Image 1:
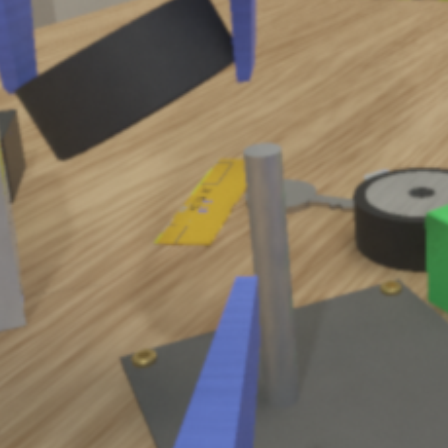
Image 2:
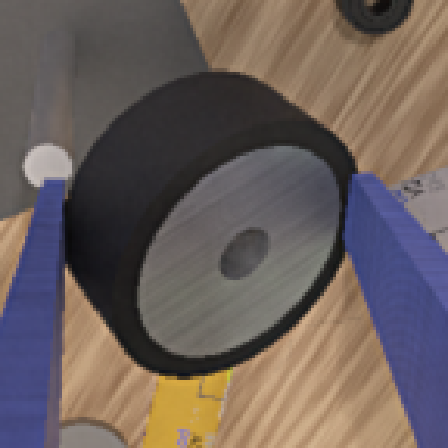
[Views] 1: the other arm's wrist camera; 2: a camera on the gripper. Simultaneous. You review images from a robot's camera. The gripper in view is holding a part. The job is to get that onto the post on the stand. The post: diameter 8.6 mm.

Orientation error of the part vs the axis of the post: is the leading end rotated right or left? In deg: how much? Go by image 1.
Right, 25°
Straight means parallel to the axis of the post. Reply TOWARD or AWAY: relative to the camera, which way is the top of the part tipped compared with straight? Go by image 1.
AWAY
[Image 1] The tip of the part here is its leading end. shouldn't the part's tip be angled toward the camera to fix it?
no
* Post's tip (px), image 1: (262, 149)
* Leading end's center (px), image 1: (153, 107)
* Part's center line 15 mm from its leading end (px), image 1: (116, 48)
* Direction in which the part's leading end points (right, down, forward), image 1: [0.49, 0.86, 0.15]
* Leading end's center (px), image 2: (183, 192)
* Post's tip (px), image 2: (47, 166)
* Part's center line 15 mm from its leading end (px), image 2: (234, 243)
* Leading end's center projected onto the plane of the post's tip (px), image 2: (176, 160)
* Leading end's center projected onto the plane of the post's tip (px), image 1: (158, 157)
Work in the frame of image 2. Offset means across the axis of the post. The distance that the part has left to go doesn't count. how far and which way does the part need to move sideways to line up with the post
23.1 mm left
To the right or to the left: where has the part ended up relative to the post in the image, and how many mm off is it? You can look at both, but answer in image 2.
To the right, 23.1 mm
